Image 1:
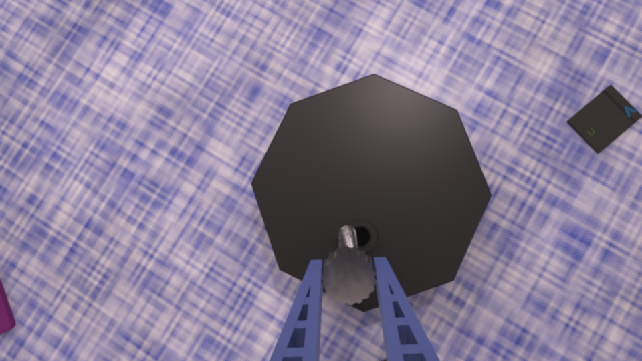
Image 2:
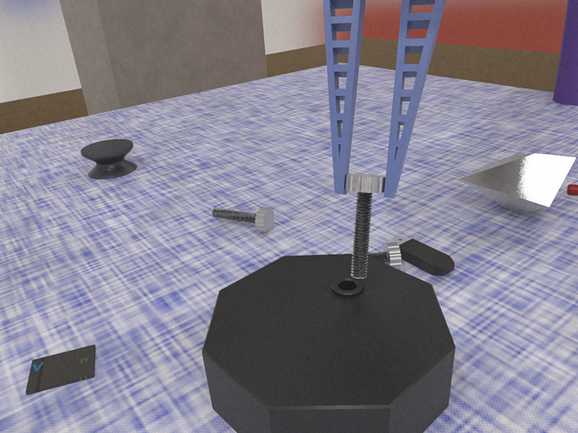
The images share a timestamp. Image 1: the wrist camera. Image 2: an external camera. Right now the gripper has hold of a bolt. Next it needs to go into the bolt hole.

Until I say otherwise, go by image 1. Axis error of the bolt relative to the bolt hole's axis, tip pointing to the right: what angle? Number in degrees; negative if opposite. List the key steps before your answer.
Tip at (347, 233)
30 mm back along its center line: (348, 258)
If it were straight, that would be at (347, 233)
The difference has a component of 0.6 px to the right
At about 2.58 px/mm, that's 0.6 / 2.58 = 0.2 mm
Its tail end leans asin(0.2 / 30) = 0° that way
So: 0

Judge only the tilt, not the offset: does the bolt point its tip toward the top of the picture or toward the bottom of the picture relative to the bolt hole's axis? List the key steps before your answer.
Tip at (347, 233)
30 mm back along its center line: (348, 258)
If it were straight, that would be at (347, 233)
The difference has a component of 24.9 px toward the bottom of the picture
At about 2.6 px/mm, that's 24.9 / 2.6 = 9.6 mm
Its tail end leans asin(9.6 / 30) = 19° that way, so its tip points toward the top of the picture
So: Up

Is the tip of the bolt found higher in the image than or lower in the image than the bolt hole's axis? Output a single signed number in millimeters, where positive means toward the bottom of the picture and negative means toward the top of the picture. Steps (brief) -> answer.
Tip at (347, 233), bolt hole at (360, 236)
Gap along the axis ≈ 6.7 mm
Pushed straight in, it lands at (347, 233)
Its miss has a component of 3.5 px toward the top of the picture
Scale that way ≈ 2.14 px/mm
Offset = 3.5 / 2.14 = 1.6 mm
So: -1.6
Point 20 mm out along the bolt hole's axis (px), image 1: (361, 237)
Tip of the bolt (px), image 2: (358, 276)
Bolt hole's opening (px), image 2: (347, 284)
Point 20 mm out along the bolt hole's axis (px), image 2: (347, 249)
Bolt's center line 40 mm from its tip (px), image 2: (364, 194)
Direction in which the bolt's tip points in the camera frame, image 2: [-0.05, 0.99, 0.16]
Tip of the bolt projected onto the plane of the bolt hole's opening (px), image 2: (358, 288)

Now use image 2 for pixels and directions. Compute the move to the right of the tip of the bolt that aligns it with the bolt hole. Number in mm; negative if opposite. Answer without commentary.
-5.4

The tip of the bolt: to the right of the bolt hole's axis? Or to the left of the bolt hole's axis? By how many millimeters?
Right, 5.4 mm

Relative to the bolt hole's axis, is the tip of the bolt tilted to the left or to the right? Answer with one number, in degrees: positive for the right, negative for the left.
-4
